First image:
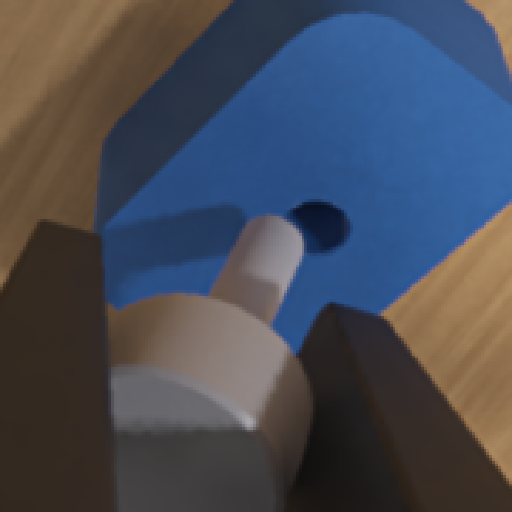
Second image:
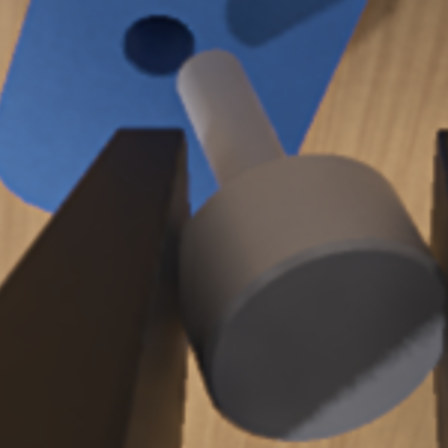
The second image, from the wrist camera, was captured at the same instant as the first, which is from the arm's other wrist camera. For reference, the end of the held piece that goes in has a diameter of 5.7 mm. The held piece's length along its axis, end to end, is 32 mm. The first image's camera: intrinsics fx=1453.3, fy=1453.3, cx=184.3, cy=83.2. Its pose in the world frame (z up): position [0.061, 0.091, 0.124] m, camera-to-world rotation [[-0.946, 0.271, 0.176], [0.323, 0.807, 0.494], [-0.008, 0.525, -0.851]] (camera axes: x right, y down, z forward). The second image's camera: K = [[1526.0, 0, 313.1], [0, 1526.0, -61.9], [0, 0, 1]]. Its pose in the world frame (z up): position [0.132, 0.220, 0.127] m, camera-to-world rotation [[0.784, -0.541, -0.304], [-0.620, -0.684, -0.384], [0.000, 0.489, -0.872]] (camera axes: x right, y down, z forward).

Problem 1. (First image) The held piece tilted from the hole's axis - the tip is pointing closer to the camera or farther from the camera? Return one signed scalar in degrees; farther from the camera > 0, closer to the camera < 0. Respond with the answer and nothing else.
+9

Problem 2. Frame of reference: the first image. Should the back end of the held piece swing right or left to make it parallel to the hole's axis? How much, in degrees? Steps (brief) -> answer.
Tip at x=271, y=243
30 mm back along its center line: x=169, y=453
If it were straight, that would be at x=290, y=503
The difference has a component of 114.4 px left
At about 14.04 px/mm, that's 114.4 / 14.04 = 8.1 mm
Its back end leans asin(8.1 / 30) = 16° that way, so its tip points right
=> Right, 16°

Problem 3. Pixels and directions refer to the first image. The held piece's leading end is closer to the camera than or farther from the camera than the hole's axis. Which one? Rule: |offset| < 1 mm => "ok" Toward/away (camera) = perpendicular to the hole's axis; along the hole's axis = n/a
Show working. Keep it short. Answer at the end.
The first image: tip at x=271, y=243, hole at x=314, y=229
The second image: tip at x=210, y=78, hole at x=160, y=46
Let g be the gap along the axis, d the offset away from the first image's camera, and s the offset to the right in the first image
s ≈ -4.0 mm
In the first image it looks 0.8 mm out along the axis: 0.61 g + 0.79 d + 0.02 s = 0.8
In the second image it looks 2.0 mm out along the axis: 0.56 g - 0.67 d + 0.49 s = 2.0
Solving: g = 4.4 mm, d = -2.3 mm
=> Closer
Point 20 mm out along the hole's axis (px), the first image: x=331, y=381
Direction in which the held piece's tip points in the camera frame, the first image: [0.29, -0.40, 0.87]
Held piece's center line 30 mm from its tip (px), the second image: x=322, y=323
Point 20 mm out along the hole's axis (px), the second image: x=136, y=193
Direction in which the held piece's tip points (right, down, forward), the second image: [-0.31, -0.47, 0.83]
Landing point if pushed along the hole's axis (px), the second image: x=213, y=49
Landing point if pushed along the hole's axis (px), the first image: x=269, y=213

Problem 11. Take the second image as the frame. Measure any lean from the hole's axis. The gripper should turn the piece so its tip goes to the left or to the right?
So the tip goes to the right.

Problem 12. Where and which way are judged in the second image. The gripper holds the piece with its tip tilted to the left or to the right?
The tip is tilted to the left.
